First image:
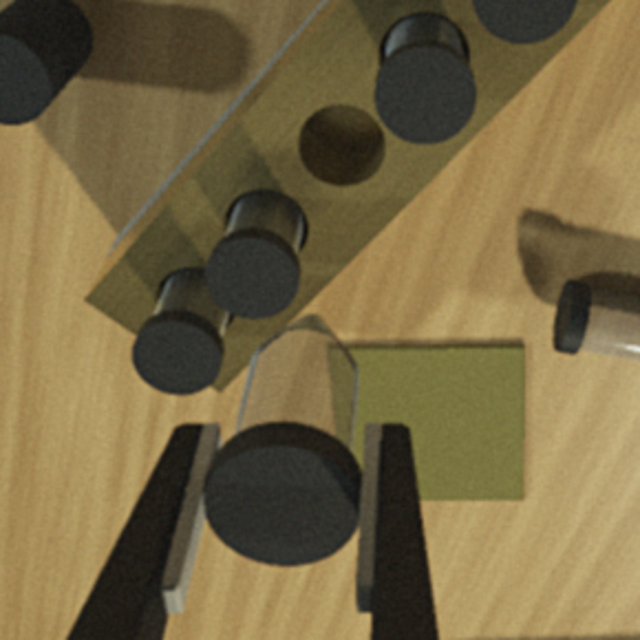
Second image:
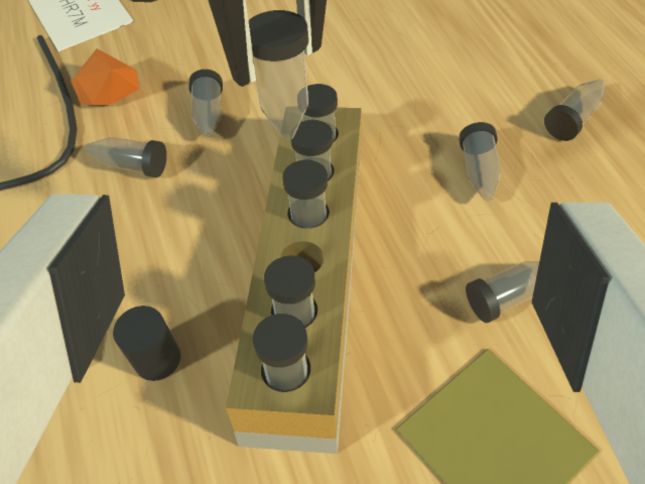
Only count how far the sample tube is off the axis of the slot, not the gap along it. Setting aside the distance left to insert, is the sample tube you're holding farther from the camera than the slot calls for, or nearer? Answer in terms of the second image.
Nearer
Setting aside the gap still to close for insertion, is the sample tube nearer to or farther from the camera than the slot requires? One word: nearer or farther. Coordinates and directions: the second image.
nearer
